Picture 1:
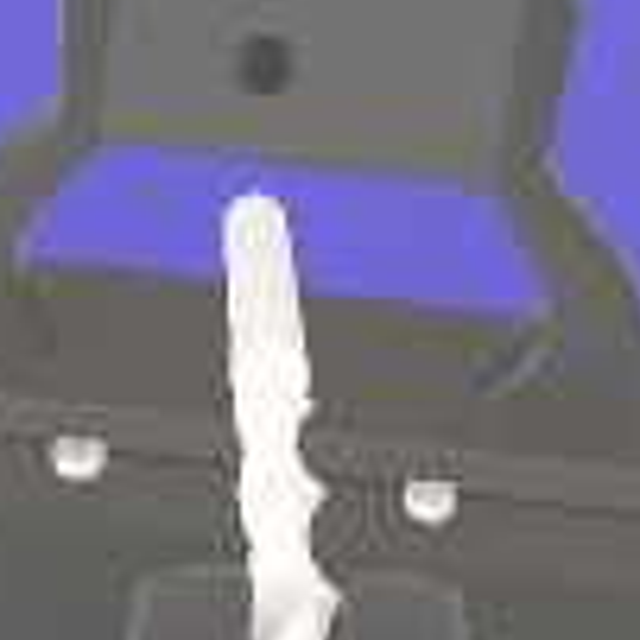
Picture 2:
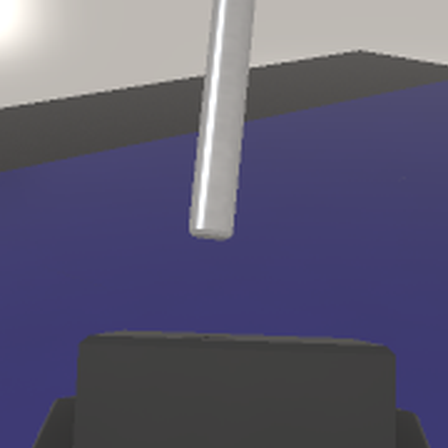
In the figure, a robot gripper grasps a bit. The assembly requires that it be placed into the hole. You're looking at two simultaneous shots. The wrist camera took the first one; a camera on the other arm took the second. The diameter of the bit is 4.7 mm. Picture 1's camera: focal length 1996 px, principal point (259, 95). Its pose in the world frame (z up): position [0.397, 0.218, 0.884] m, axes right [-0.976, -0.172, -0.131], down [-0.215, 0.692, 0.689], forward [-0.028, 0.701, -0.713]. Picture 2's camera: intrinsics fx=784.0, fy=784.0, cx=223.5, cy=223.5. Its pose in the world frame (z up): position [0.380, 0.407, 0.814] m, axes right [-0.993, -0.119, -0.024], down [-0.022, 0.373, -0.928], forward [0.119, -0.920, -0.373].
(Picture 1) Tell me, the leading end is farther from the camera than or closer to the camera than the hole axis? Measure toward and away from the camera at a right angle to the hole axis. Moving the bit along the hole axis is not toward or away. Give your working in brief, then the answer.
Picture 1: leading end at (254, 221), hole at (265, 66)
Picture 2: leading end at (210, 236), hole at (204, 337)
Let g be the gap along the axis, d the offset away from picture 1's camera, and s the offset to the right in picture 1
s ≈ 0.5 mm
In picture 1 it looks 11.8 mm out along the axis: 0.26 g + 0.97 d - 0.01 s = 11.8
In picture 2 it looks 10.4 mm out along the axis: 1.0 g - 0.03 d = 10.4
Solving: g = 10.7 mm, d = 9.3 mm
Answer: Farther
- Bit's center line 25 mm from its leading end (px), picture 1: (267, 341)
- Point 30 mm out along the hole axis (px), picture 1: (252, 185)
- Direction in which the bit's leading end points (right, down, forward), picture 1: [-0.03, -0.25, 0.97]
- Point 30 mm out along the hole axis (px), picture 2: (213, 84)
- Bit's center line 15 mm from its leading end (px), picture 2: (224, 99)
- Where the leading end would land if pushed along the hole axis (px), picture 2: (206, 339)
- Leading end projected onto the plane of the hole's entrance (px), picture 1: (259, 177)
